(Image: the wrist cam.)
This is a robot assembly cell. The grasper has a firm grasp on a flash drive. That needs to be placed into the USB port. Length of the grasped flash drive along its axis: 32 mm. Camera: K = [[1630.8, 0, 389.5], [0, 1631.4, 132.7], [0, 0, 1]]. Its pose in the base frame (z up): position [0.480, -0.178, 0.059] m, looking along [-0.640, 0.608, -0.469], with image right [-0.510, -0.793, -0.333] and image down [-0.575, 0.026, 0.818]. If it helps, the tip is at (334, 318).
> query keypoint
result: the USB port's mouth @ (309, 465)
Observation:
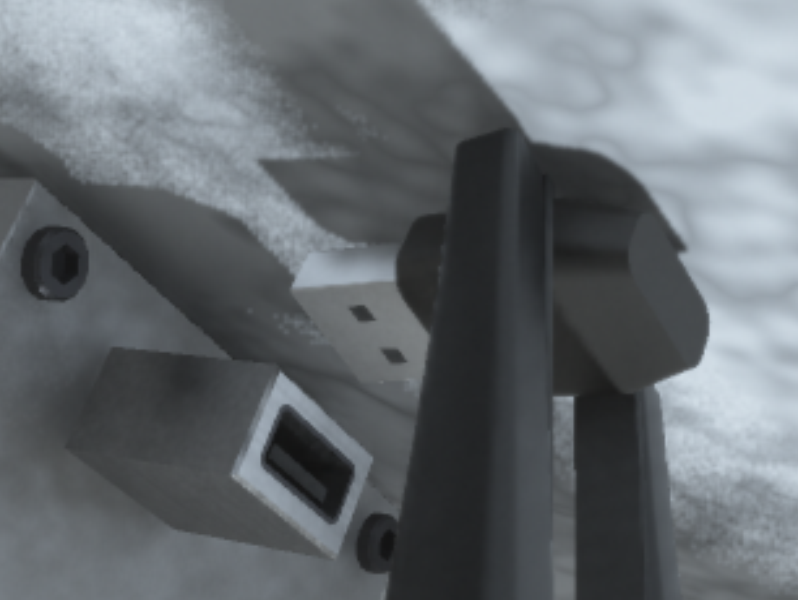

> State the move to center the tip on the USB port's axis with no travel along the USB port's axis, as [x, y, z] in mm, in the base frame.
[-13.3, 0.7, 8.2]
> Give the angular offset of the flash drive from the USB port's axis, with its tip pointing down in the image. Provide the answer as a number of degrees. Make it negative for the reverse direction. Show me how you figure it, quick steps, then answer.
Tip at (334, 318)
30 mm back along its center line: (650, 292)
If it were straight, that would be at (658, 346)
The difference has a component of 51.9 px up in the image
At about 13.58 px/mm, that's 51.9 / 13.58 = 3.8 mm
Its rear end leans asin(3.8 / 30) = 7° that way, so its tip points down in the image
=> +7
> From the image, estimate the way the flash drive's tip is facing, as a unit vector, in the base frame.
[-0.05, 0.99, 0.10]
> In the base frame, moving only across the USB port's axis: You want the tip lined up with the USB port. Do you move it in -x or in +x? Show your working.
Move down in the image ≈ 12.8 mm, along [-0.40, 0.02, 0.92]
Move away from the camera ≈ 8.9 mm, along [-0.92, 0.05, -0.40]
x: 12.8 × -0.4 + 8.9 × -0.92 = -13.3 mm
=> -x
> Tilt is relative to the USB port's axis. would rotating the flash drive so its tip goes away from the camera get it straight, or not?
no
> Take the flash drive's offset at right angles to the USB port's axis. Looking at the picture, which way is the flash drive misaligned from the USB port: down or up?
Up
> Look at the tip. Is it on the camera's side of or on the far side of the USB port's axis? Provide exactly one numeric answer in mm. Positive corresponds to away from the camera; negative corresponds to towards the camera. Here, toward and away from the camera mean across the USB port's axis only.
-8.9
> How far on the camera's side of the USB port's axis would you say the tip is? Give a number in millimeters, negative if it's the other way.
+8.9
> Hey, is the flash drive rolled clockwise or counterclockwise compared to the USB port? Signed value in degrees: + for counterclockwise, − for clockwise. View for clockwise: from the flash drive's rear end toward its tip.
-11
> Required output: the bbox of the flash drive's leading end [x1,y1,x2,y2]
[286, 250, 378, 384]
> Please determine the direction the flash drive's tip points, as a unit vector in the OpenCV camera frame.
[-0.80, 0.13, 0.59]
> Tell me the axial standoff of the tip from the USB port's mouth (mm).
7.3
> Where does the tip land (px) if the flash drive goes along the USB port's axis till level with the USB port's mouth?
(267, 312)
